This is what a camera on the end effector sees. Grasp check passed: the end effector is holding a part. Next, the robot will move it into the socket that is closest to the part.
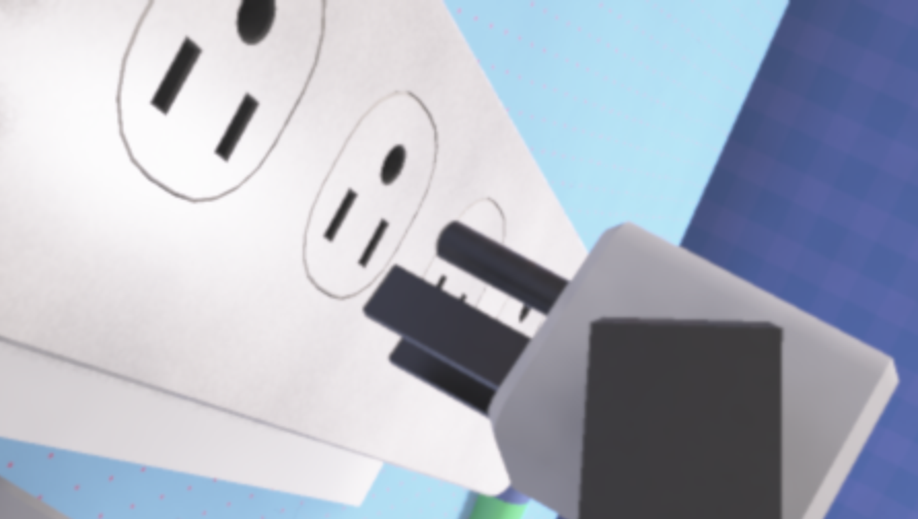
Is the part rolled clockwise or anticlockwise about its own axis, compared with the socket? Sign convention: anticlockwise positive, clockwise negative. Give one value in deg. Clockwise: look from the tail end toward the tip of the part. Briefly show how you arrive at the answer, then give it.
Across its tip, its midline runs from (374, 336) to (455, 221)
Matched to the socket, that would run from (379, 342) to (452, 214)
So it's rolled about 13° clockwise
Answer: -13
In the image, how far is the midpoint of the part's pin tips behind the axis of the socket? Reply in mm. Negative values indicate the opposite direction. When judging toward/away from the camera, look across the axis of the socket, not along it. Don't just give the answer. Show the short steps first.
Tip at (415, 278), socket at (230, 62)
Gap along the axis ≈ 28.0 mm
Pushed straight in, it lands at (213, 171)
Its miss has a component of 27.7 px away from the viewer
Scale that way ≈ 5.73 px/mm
Offset = 27.7 / 5.73 = 4.8 mm
Answer: 4.8
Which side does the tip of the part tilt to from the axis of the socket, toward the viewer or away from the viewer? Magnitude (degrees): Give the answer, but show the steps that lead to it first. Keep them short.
If it were straight, the part would be seen about 66° from end-on
It's seen about 67° from end-on
Its tail end leans 67 - 66 = 1° away from the viewer, so its tip points toward the viewer
Answer: toward, 1°
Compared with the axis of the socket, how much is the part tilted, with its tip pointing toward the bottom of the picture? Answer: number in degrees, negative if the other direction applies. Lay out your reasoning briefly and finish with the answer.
Tip at (415, 278)
50 mm back along its center line: (813, 496)
If it were straight, that would be at (817, 489)
The difference has a component of 8.7 px toward the bottom of the picture
At about 9.57 px/mm, that's 8.7 / 9.57 = 0.9 mm
Its tail end leans asin(0.9 / 50) = 1° that way, so its tip points toward the top of the picture
Answer: -1
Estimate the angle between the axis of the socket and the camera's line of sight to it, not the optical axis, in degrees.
54°
